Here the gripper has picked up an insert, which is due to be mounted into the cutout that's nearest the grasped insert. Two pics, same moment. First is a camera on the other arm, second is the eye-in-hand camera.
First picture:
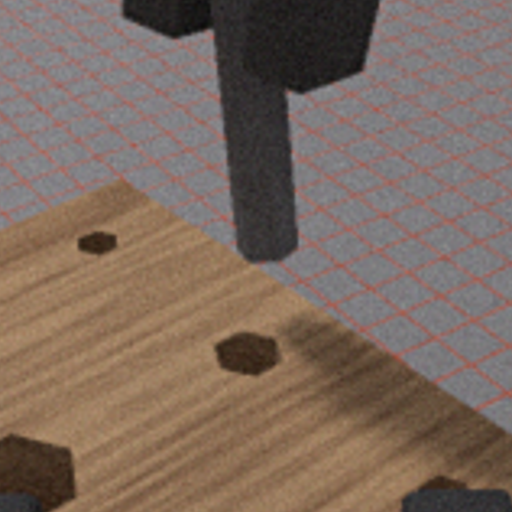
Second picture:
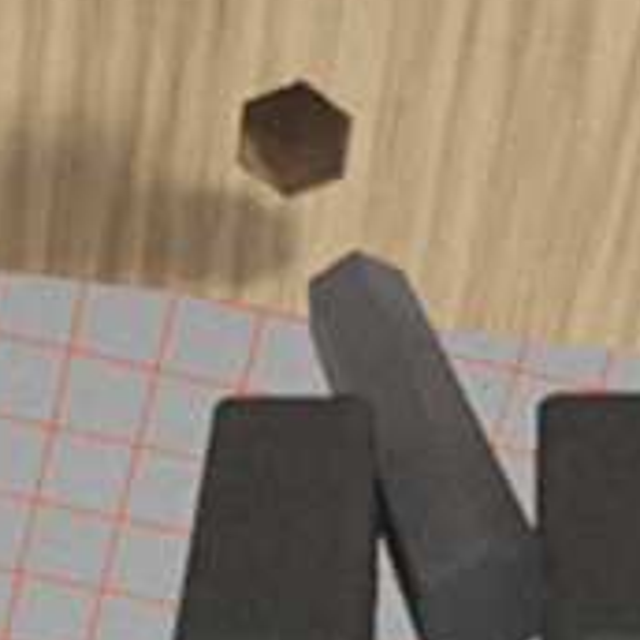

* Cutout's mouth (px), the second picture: [292, 140]
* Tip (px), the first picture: [268, 251]
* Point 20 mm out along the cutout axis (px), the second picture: [291, 224]
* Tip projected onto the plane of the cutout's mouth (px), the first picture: [266, 307]
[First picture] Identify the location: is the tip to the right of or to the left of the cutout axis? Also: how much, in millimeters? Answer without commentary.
2.6 mm right
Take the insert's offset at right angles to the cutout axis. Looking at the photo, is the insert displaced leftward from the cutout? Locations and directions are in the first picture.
No
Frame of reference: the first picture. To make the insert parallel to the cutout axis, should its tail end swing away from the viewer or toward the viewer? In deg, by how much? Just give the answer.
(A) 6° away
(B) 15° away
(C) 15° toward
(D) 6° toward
D
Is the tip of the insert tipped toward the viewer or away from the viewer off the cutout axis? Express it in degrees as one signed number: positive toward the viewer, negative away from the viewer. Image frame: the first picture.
+6
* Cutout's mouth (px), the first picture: [248, 352]
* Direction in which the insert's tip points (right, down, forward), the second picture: [-0.19, -0.40, 0.89]
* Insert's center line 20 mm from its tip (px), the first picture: [256, 124]
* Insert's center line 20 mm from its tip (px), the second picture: [402, 410]
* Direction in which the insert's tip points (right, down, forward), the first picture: [0.12, 0.81, 0.58]
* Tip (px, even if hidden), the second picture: [355, 298]
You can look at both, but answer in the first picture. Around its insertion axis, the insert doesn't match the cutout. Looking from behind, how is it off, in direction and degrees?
Counter-clockwise by 10°
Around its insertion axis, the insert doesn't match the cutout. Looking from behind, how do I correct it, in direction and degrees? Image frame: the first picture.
Clockwise by 10°
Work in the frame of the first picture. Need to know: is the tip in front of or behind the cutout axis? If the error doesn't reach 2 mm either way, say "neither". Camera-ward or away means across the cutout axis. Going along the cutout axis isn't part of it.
Behind
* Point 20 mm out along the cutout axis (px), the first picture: [249, 238]
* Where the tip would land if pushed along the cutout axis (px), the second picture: [352, 251]
